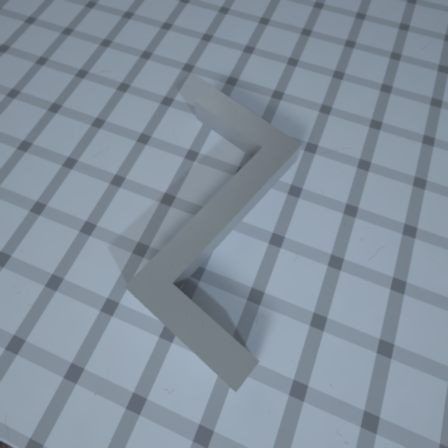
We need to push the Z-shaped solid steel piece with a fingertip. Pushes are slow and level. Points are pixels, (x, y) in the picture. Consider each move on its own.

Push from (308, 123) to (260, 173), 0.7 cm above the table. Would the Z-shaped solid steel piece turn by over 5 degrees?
No

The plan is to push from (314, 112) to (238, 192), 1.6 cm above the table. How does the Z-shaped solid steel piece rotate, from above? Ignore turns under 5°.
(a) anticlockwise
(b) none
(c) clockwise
b

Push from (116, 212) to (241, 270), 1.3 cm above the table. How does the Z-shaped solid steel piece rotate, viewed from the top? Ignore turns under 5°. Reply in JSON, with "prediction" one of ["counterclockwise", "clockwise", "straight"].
{"prediction": "counterclockwise"}

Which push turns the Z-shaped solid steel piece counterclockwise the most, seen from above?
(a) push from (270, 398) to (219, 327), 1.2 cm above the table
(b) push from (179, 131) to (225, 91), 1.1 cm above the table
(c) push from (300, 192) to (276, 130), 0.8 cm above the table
(c)

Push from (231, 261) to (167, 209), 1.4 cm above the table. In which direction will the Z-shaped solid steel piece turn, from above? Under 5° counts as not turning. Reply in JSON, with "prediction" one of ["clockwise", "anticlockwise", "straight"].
{"prediction": "clockwise"}

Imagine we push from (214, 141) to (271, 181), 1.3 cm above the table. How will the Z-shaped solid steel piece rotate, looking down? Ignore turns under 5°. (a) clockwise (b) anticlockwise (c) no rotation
a

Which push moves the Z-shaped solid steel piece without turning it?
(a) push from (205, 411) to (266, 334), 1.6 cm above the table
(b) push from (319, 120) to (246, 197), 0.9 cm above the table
(b)
